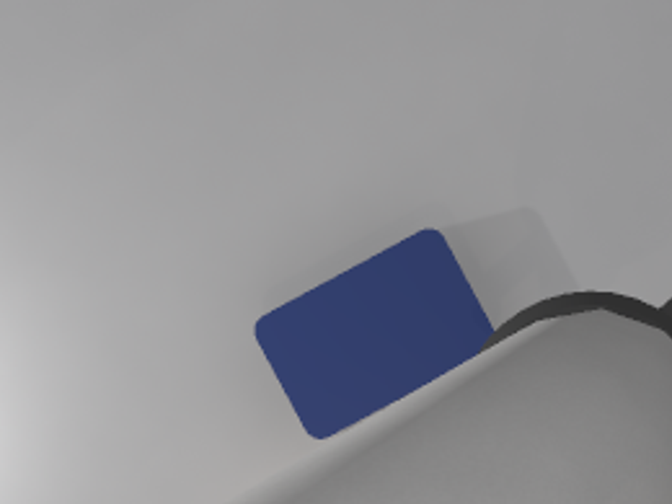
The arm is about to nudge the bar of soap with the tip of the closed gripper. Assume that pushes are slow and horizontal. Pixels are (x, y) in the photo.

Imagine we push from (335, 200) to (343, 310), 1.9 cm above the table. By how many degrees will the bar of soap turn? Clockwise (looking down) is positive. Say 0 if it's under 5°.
-16

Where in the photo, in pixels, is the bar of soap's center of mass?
(376, 333)

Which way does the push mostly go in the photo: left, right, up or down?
down
